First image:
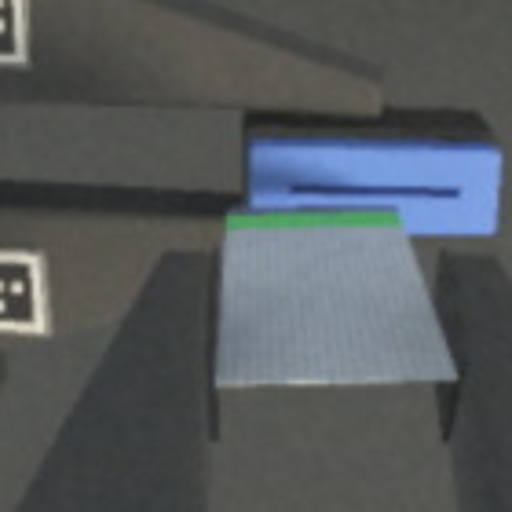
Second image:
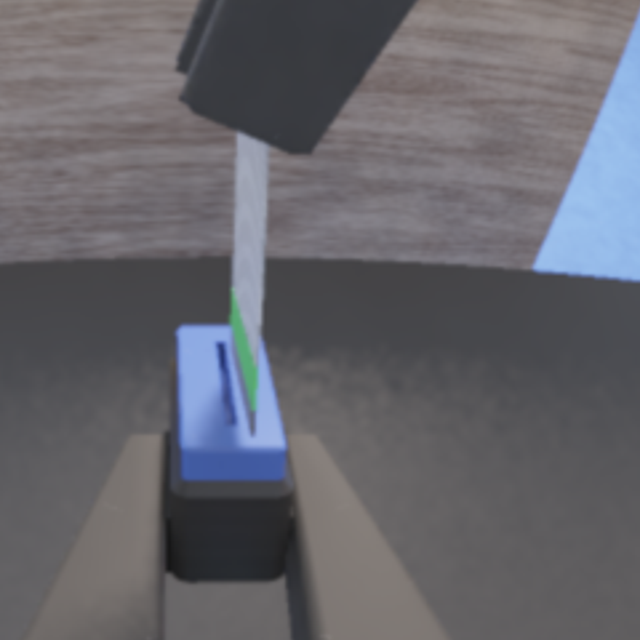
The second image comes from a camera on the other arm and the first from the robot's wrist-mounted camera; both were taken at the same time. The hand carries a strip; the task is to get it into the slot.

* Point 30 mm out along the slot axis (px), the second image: (231, 186)
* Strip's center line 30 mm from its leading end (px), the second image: (249, 178)
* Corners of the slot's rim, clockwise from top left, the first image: (290, 185), (459, 188), (459, 197), (290, 195)
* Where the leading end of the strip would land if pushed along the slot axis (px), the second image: (240, 412)
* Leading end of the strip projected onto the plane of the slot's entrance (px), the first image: (311, 199)
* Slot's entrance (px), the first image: (375, 191)
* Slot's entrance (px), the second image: (225, 379)
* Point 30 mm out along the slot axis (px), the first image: (397, 259)
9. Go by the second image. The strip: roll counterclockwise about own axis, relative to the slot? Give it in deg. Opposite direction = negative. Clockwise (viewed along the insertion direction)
1.9
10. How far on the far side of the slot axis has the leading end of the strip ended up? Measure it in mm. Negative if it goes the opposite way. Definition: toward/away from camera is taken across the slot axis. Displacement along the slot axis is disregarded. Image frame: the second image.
-9.9
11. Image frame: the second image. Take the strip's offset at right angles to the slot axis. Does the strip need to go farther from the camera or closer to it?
Farther from the camera, by 9.9 mm.
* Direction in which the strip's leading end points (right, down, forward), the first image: [0.03, -0.47, 0.88]
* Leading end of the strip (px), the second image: (241, 388)
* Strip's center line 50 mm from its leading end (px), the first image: (332, 345)
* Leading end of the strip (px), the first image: (312, 207)
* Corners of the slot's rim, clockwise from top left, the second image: (216, 341), (225, 341), (237, 424), (226, 424)
